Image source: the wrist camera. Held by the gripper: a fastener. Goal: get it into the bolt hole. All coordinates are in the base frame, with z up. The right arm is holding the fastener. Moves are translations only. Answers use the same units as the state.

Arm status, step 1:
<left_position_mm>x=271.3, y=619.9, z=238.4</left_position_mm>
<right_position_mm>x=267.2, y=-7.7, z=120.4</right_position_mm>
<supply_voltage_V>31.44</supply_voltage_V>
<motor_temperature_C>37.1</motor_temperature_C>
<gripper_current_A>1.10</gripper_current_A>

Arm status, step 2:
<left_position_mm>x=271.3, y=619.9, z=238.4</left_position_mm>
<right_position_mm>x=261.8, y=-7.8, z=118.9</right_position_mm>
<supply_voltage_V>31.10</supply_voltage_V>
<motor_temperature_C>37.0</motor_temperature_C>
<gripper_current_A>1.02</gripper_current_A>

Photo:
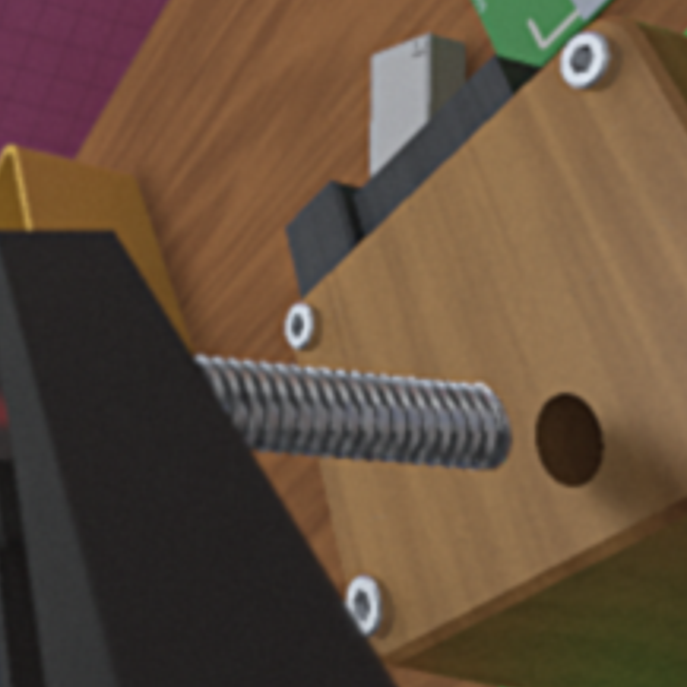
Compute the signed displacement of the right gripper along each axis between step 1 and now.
x=-5.4, y=-0.1, z=-1.5
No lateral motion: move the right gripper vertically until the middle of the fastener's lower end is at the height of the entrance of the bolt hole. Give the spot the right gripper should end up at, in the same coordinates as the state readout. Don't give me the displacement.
x=261.8, y=-7.8, z=109.6
